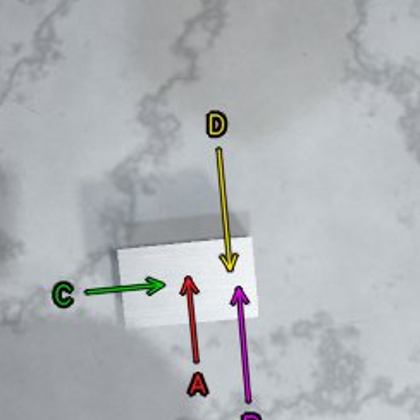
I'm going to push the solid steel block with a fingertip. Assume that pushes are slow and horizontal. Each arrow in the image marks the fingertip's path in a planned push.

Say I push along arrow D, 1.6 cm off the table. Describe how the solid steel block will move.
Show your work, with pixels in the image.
The push goes from [218, 149] to [230, 269].
In the image, it goes mostly down.
The center of mass is at [189, 280].
The push's line passes right of the center of mass.
Pushing down, right of the center of mass, turns it clockwise.
Answer: It slides, and turns clockwise by about 30° (seen from above).
